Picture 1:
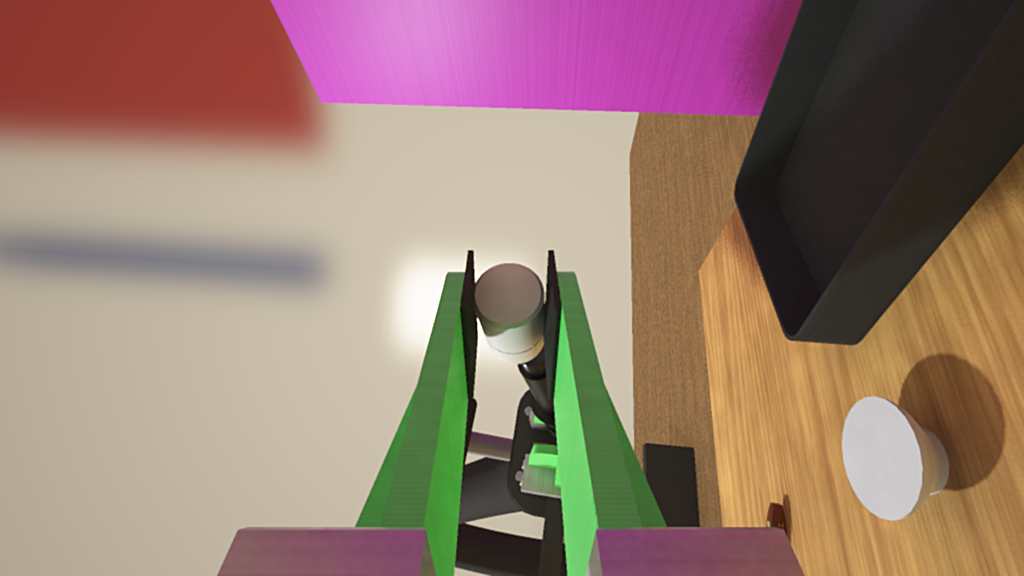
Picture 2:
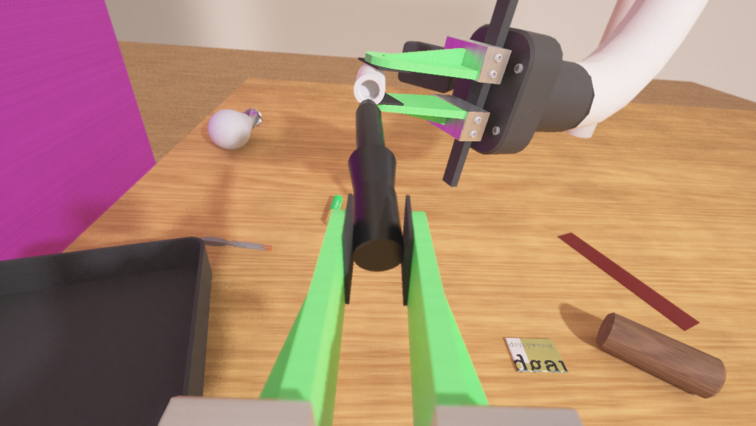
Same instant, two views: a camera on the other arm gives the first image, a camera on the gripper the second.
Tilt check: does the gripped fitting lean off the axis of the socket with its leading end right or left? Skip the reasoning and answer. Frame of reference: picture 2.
Left
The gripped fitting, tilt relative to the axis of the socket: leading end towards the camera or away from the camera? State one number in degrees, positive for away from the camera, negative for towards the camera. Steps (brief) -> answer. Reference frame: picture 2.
If it were straight, the gripped fitting would be seen about 18° from end-on
It's seen about 28° from end-on
Its back end leans 28 - 18 = 10° away from the camera, so its leading end points towards the camera
So: -10
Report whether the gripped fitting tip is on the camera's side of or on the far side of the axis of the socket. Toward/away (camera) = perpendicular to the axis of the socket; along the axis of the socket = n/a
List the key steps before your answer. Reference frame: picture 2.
Picture 2: leading end at (367, 107), socket at (369, 90)
Picture 1: leading end at (532, 352), socket at (515, 335)
Let g be the gap along the axis, d the offset away from picture 2's camera, and s the offset to the right in picture 2
s ≈ 0.3 mm
In picture 2 it looks 6.7 mm out along the axis: 0.27 g + 0.96 d = 6.7
In picture 1 it looks 5.2 mm out along the axis: 0.34 g + 0.2 d + 0.92 s = 5.2
Solving: g = 12.4 mm, d = 3.5 mm
So: Far side
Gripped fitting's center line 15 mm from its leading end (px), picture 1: (541, 372)
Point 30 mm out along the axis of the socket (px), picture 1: (522, 369)
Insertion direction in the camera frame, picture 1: [-0.07, -0.42, -0.90]
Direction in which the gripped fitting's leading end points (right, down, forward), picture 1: [-0.23, -0.51, -0.83]
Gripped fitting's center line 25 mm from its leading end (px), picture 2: (370, 139)
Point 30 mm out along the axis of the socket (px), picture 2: (366, 113)
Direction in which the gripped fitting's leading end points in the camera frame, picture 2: [-0.06, -0.70, 0.71]
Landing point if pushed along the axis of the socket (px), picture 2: (368, 98)
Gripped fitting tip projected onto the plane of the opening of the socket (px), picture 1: (530, 336)
